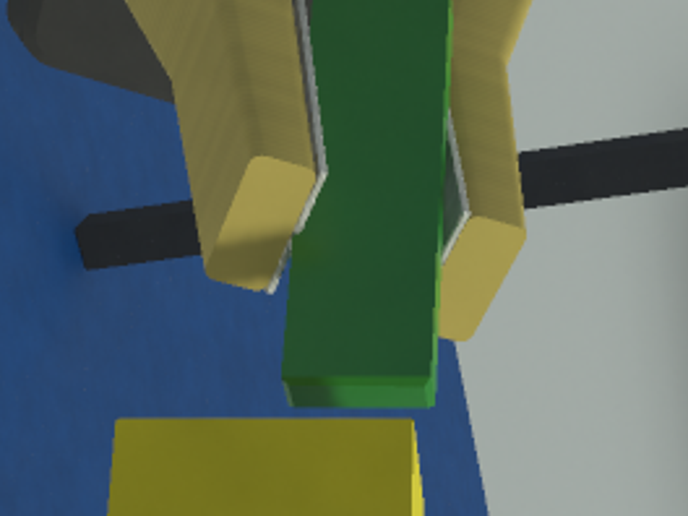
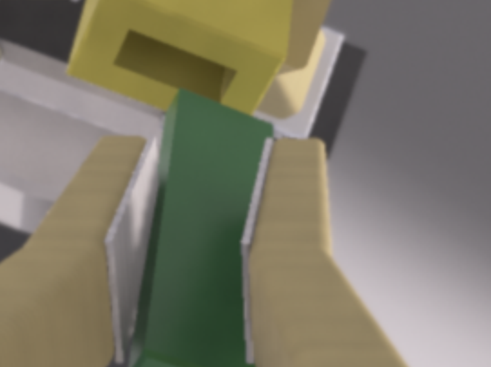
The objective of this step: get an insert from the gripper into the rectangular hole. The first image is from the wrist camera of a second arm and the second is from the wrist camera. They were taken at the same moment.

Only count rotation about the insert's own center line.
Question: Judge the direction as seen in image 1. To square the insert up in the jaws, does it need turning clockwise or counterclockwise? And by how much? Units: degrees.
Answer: Clockwise, 28.0°
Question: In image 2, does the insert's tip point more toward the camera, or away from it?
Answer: Away
